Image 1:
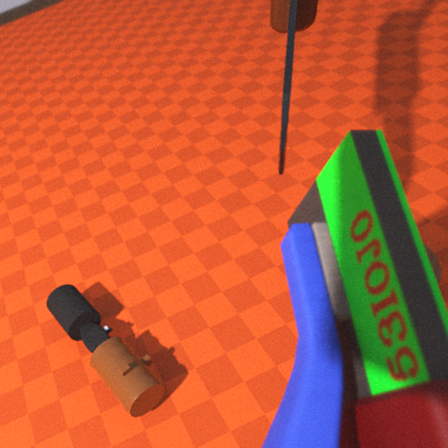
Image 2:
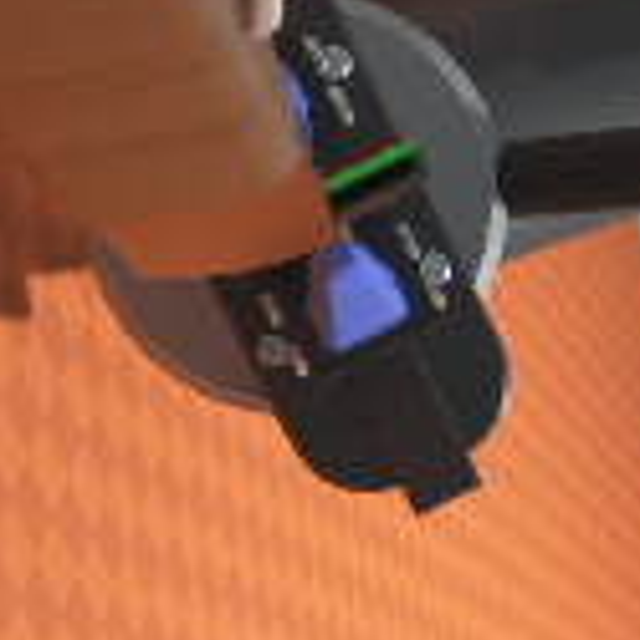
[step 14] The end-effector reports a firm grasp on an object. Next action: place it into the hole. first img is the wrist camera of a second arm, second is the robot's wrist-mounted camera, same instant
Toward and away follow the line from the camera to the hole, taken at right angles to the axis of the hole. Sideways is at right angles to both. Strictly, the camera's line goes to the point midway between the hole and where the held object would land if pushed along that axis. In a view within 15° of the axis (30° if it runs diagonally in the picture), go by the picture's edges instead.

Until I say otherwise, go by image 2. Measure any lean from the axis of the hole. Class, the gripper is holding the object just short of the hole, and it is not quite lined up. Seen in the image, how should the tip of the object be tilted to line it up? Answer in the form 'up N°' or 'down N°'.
up 11.9°
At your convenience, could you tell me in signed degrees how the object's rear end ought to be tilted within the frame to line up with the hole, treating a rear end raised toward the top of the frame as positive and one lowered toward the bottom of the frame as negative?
-11.9°
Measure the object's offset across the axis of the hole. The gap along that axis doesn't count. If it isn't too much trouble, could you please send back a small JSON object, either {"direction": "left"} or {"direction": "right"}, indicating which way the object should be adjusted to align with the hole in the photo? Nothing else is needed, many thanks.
{"direction": "right"}
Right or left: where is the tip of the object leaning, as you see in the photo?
right
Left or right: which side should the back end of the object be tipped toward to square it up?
Right
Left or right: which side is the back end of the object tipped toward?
Left
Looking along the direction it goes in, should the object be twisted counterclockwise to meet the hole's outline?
Yes.
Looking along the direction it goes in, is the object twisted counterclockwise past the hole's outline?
No.
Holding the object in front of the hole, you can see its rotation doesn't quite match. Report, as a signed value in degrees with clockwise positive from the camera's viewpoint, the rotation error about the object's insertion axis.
+16.2 degrees
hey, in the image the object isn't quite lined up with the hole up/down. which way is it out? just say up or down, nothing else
down
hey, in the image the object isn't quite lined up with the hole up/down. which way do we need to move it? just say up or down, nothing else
up
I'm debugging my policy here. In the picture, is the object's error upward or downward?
Downward
